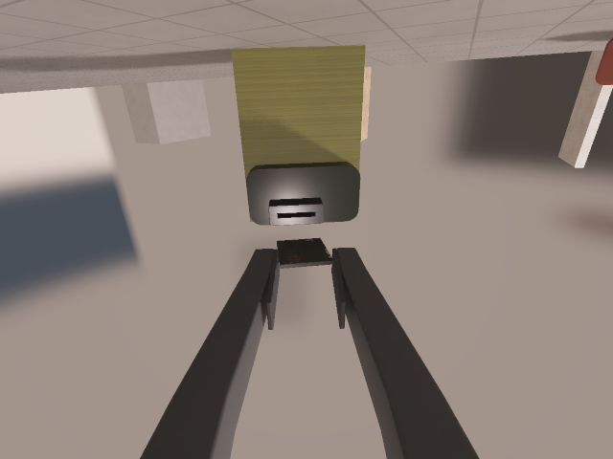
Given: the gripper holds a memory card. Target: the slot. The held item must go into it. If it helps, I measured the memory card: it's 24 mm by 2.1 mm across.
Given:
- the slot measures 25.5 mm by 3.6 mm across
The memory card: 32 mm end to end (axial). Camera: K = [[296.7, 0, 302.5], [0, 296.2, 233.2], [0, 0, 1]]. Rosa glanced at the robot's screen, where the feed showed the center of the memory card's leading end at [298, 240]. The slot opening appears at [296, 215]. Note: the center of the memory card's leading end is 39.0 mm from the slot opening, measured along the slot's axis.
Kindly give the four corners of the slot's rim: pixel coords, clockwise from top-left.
[276, 213], [315, 211], [315, 216], [277, 218]
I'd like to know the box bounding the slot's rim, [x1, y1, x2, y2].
[276, 211, 315, 218]
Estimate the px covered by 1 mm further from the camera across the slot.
1.4
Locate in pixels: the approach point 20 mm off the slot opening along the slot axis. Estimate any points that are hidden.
[297, 226]
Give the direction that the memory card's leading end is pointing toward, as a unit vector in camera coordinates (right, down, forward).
[-0.13, -0.31, 0.94]
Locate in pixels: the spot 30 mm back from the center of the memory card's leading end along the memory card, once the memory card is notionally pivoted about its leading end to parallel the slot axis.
[301, 269]
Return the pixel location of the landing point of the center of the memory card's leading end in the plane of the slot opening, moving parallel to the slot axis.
[296, 215]
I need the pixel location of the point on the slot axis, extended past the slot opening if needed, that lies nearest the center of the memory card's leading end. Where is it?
[298, 240]
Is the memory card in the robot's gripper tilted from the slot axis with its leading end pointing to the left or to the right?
left
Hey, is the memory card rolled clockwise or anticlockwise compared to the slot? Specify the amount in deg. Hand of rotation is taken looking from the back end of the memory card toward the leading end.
clockwise, 0.7 degrees
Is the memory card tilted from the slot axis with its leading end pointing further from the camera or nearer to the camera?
further
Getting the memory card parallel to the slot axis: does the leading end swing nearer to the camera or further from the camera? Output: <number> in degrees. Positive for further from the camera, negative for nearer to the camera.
-6.1
